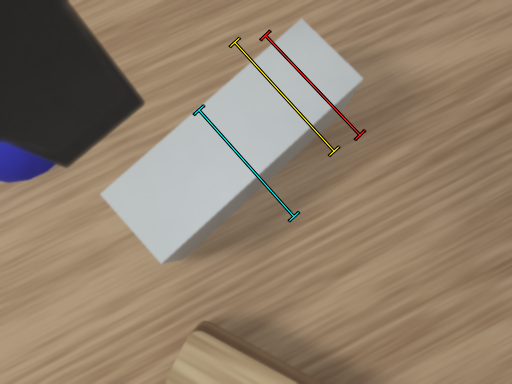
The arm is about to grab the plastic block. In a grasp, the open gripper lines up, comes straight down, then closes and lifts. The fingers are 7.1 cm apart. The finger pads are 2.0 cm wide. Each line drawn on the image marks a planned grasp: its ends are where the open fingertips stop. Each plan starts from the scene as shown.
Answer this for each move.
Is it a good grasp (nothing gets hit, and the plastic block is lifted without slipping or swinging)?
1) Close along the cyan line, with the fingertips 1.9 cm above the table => Yes.
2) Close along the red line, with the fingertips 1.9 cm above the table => Yes.
